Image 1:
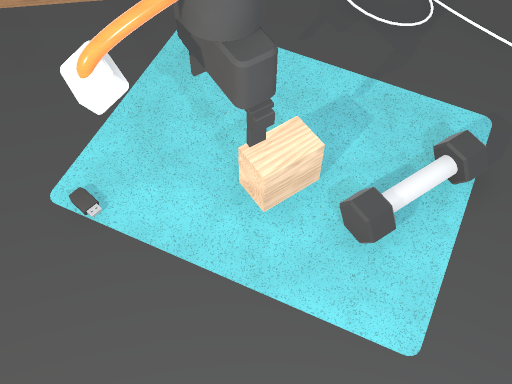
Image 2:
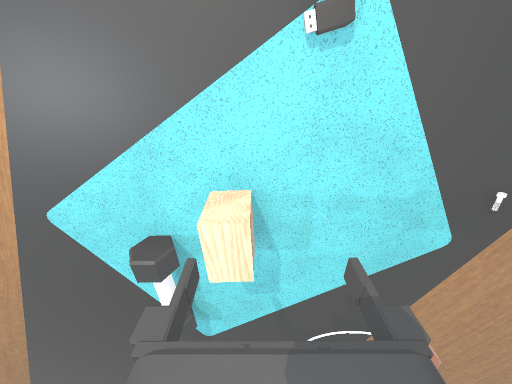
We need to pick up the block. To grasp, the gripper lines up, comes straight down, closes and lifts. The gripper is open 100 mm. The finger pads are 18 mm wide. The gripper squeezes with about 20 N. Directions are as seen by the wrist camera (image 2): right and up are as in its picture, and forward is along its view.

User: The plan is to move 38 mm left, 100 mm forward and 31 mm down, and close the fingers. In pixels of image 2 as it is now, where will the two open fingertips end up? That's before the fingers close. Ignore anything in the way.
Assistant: [189, 263] and [275, 263]

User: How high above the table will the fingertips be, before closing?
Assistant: 44 mm

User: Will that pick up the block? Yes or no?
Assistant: Yes

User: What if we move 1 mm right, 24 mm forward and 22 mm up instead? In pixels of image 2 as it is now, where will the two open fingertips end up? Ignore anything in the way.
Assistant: [207, 229] and [333, 228]

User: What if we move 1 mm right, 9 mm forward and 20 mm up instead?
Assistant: [202, 236] and [341, 235]

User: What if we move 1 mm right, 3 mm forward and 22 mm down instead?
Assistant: [200, 297] and [344, 297]

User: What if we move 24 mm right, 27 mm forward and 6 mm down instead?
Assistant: [237, 263] and [361, 262]

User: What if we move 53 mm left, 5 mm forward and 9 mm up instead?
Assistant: [125, 251] and [267, 251]

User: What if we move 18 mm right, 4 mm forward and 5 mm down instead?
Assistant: [225, 273] and [368, 272]

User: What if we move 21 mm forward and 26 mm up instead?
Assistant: [205, 225] and [334, 224]

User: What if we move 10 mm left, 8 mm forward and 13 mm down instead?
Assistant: [187, 282] and [327, 281]
